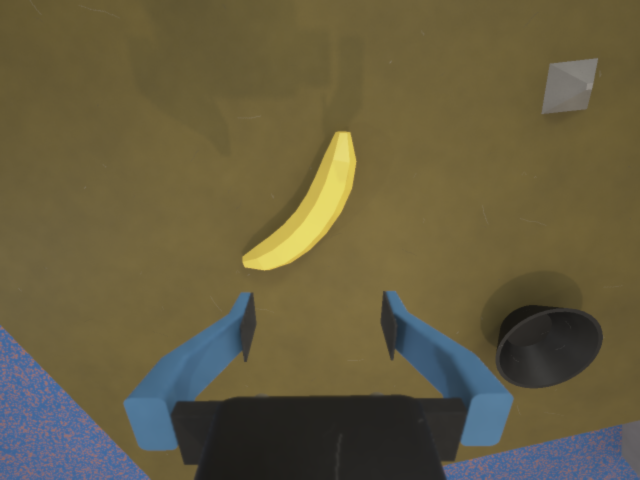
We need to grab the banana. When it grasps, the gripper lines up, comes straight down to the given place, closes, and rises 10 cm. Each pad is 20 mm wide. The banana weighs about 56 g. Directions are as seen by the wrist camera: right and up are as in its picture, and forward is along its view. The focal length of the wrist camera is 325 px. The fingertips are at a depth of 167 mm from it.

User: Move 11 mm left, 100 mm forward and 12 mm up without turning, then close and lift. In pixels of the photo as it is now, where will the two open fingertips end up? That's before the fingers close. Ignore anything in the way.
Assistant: (266, 267) and (345, 266)

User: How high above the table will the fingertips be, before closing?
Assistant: 14 mm

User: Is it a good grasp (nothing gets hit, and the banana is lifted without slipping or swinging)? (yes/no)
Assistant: no
